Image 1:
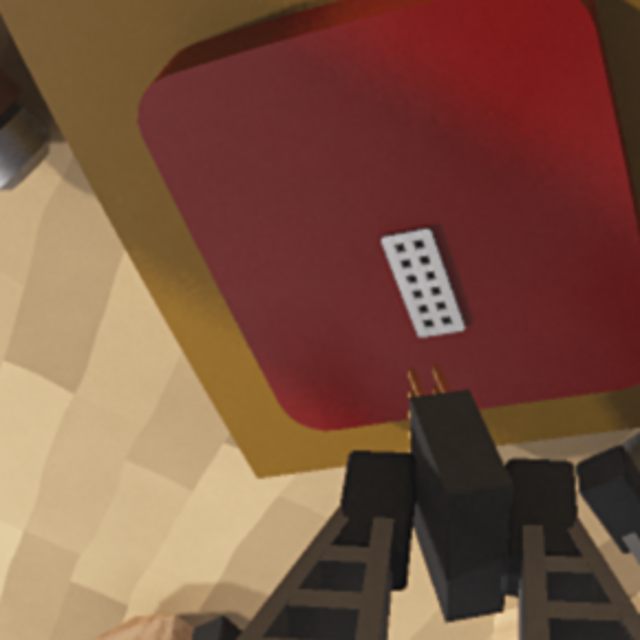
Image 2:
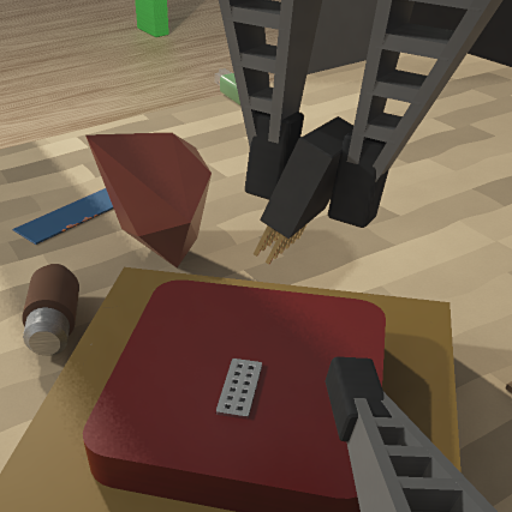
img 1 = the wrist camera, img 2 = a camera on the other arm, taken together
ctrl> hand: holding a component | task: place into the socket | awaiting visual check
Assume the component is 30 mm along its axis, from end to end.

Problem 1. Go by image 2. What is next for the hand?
Swing the component's tail end 21.2 degrees left, pivoting on its tip. Turn it 17.7 degrees counterclockwise, as seen from its tail end. Move the component 8 mm left and 5 mm closer to the camera. Then slide it straight in.
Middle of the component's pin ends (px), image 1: [423, 420]
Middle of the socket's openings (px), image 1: [424, 285]
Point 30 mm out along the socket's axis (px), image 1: [400, 395]
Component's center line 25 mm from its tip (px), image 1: [468, 533]
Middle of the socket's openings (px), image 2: [239, 385]
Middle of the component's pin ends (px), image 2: [277, 245]
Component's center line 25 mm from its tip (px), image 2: [325, 154]
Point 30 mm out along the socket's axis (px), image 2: [241, 301]
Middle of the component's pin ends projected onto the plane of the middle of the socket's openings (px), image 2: [269, 375]
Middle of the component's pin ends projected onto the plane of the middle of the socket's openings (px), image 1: [454, 250]

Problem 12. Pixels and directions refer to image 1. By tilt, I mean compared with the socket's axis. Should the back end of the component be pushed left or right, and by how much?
Left, 18.3°

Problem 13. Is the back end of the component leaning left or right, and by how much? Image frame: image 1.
Right, 18.3°

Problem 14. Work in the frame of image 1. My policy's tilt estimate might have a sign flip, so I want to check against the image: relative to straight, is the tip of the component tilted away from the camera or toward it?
The tip is tilted away from the camera.

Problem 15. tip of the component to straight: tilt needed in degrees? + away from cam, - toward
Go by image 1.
-11.1°
